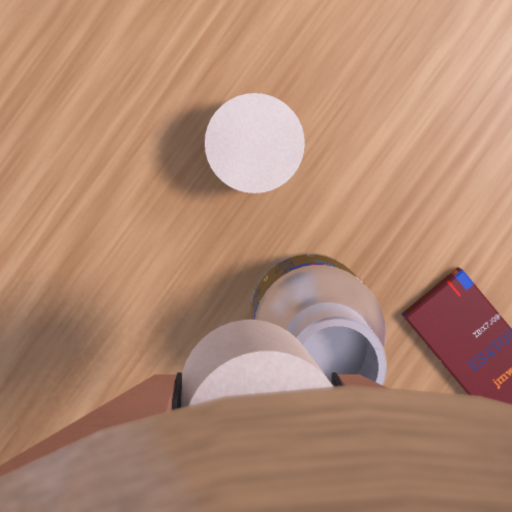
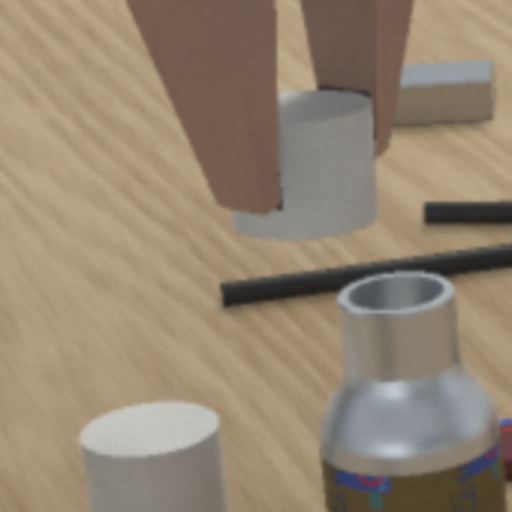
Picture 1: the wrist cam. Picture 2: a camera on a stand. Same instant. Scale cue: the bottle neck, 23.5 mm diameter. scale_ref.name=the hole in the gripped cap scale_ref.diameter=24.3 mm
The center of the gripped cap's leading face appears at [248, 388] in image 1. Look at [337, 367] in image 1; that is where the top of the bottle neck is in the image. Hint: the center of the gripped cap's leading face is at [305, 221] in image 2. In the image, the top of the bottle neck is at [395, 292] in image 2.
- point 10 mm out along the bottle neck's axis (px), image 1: [345, 382]
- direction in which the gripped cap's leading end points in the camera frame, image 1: [-0.09, 0.03, 1.00]
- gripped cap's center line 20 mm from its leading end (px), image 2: [298, 120]
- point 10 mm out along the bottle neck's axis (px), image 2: [391, 245]
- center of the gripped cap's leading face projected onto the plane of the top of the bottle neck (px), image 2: [317, 328]
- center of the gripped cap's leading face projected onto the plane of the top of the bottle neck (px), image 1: [244, 354]
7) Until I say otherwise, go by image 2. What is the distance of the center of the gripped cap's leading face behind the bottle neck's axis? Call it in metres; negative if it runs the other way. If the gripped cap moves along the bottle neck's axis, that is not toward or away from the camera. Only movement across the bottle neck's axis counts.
-0.0152
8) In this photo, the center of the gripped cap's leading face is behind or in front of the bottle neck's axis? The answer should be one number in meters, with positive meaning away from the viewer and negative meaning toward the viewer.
-0.0152
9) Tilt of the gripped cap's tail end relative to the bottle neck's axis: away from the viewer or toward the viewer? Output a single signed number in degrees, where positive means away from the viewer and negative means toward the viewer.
+5
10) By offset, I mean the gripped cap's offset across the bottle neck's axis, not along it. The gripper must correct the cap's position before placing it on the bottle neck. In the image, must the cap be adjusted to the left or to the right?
To the right
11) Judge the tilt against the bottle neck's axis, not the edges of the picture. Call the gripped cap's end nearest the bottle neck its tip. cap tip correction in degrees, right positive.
2
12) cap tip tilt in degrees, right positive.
-2
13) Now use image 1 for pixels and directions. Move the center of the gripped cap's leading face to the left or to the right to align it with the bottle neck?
right
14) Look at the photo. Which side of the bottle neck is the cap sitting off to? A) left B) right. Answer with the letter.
A
